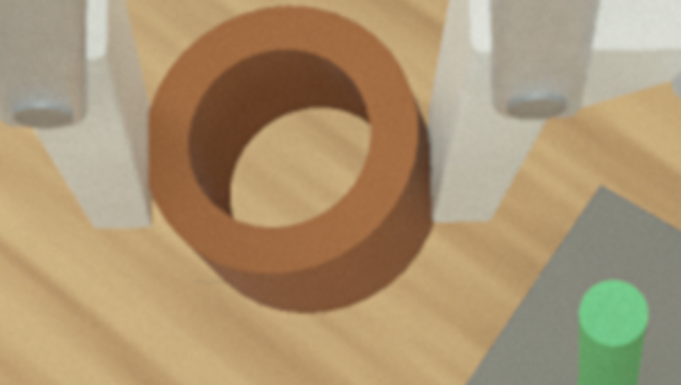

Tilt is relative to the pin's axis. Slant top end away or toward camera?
away
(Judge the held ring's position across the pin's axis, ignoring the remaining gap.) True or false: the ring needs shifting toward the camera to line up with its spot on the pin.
True
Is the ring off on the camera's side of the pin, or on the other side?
the other side
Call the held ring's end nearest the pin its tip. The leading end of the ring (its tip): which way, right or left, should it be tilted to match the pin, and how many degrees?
Left, 4°
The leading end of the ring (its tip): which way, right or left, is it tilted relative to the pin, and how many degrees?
Right, 4°
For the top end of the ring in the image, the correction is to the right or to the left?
right
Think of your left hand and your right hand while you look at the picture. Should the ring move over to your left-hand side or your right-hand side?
It should move over to the right-hand side.
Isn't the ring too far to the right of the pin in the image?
No
